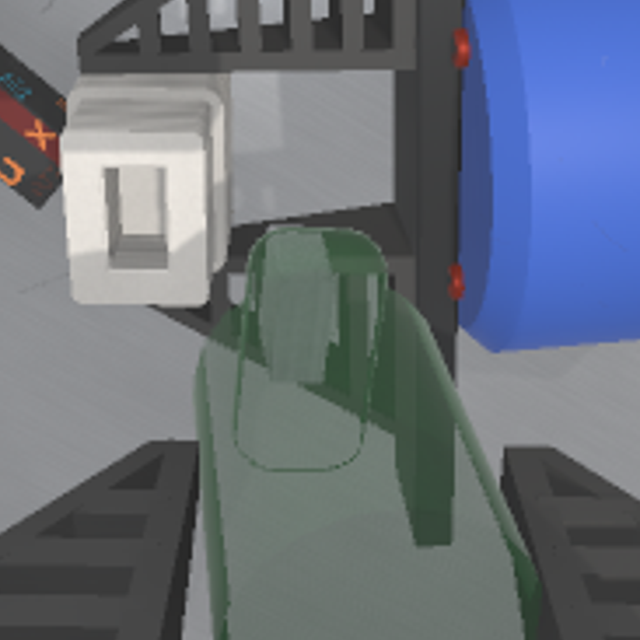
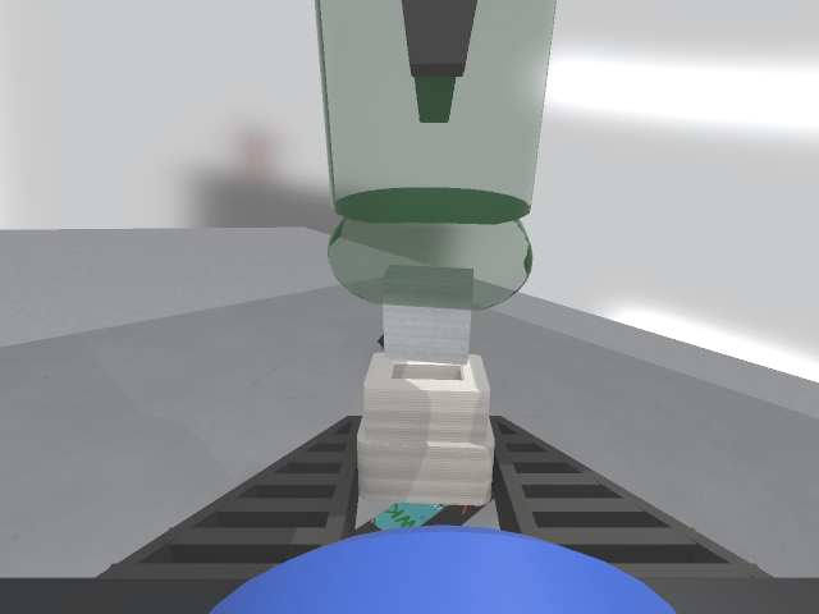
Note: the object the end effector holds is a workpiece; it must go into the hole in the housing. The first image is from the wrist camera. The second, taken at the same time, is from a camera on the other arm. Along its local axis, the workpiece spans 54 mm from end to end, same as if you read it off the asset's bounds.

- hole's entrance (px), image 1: [135, 221]
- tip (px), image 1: [287, 271]
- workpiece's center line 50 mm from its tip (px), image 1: [371, 605]
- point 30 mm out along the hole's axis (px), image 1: [90, 359]
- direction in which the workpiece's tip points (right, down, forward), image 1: [-0.15, -0.40, 0.90]
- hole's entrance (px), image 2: [426, 370]
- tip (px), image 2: [427, 352]
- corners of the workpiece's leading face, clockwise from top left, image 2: [393, 341], [466, 346], [465, 365], [386, 358]
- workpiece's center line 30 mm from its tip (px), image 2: [431, 141]
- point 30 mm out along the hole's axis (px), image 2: [429, 220]
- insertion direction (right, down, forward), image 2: [-0.01, 0.96, 0.29]
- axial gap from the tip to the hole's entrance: 12.0 mm
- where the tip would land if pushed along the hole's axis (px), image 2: [426, 421]
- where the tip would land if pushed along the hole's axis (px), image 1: [290, 223]
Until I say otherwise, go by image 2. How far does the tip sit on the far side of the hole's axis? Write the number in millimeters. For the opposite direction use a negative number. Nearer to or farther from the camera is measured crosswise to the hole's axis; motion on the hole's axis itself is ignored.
-19.0
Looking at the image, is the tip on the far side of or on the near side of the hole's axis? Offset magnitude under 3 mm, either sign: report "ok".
near side
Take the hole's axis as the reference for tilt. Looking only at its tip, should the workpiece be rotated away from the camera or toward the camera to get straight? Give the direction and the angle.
Toward the camera, 9°
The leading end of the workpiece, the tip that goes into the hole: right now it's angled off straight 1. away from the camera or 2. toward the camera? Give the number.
1
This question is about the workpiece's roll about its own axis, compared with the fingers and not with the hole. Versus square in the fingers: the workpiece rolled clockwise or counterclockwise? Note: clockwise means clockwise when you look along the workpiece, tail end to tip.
clockwise
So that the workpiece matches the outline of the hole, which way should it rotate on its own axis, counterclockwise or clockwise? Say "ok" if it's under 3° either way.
counterclockwise
